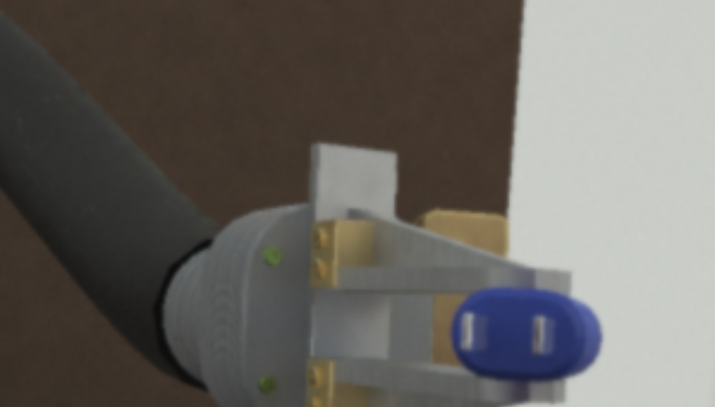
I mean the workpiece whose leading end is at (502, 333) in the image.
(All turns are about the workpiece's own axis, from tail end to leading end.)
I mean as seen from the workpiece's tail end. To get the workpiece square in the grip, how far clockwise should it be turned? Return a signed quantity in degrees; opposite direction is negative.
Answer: 0
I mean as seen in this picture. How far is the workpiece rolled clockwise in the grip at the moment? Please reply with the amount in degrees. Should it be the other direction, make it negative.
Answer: 0
